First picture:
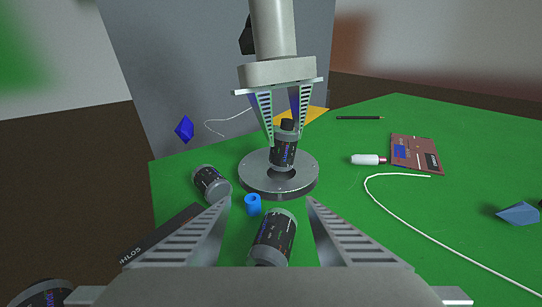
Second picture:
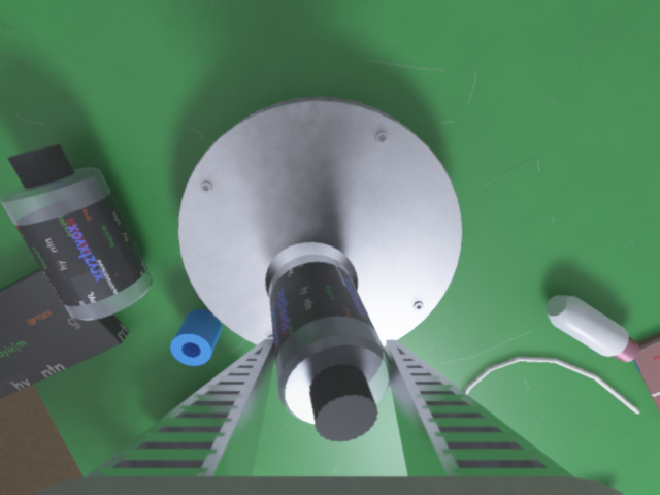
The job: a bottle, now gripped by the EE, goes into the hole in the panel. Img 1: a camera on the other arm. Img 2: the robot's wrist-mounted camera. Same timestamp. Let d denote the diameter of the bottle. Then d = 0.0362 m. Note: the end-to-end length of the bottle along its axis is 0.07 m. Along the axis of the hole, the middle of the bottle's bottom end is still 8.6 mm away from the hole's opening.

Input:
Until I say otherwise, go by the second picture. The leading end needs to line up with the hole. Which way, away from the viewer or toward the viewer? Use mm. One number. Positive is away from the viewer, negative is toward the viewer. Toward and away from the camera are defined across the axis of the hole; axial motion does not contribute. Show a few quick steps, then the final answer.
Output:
The second picture: leading end at [310, 289], hole at [311, 284]
The first picture: leading end at [280, 165], hole at [281, 171]
Let g be the gap along the axis, d the offset away from the second picture's camera, and s the offset to the right in the second picture
s ≈ -0.4 mm
In the second picture it looks 2.1 mm out along the axis: 0.52 g + 0.86 d = 2.1
In the first picture it looks 8.3 mm out along the axis: 0.81 g - 0.54 d + 0.23 s = 8.3
Solving: g = 8.5 mm, d = -2.7 mm
Final answer: 2.7
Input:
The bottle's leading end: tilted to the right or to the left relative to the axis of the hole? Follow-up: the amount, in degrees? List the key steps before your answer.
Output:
Leading end at [310, 289]
50 mm back along its center line: [333, 370]
If it were straight, that would be at [303, 372]
The difference has a component of 29.4 px to the right
At about 3.11 px/mm, that's 29.4 / 3.11 = 9.5 mm
Its rear end leans asin(9.5 / 50) = 11° that way, so its leading end points to the left
Final answer: 11° left
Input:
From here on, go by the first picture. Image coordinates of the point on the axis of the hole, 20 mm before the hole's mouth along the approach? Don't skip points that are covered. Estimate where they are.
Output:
[281, 160]
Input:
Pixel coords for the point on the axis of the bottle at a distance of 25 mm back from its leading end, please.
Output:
[282, 150]
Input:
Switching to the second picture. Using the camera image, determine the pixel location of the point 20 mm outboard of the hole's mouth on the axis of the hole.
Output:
[309, 309]
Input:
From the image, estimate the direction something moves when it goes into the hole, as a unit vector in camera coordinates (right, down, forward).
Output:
[0.00, -0.43, 0.90]
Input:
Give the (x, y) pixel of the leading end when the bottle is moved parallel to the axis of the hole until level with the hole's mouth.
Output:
[311, 279]
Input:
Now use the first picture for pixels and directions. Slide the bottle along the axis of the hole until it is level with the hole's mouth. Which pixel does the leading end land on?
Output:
[280, 170]
